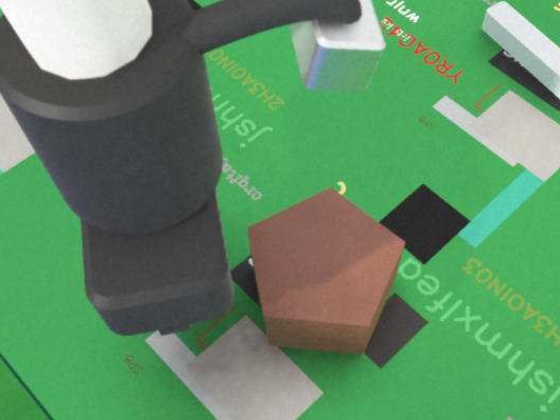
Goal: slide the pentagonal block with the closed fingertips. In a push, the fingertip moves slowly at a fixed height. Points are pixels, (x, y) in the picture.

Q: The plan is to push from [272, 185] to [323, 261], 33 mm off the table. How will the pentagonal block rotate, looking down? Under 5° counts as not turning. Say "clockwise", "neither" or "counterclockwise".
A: neither
